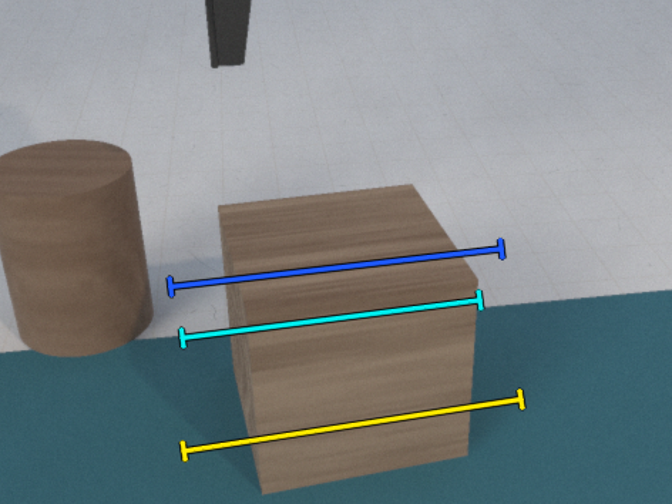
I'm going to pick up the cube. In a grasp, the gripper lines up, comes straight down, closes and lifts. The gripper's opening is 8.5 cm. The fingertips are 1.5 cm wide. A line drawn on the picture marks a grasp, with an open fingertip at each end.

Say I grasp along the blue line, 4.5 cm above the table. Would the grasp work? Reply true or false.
true
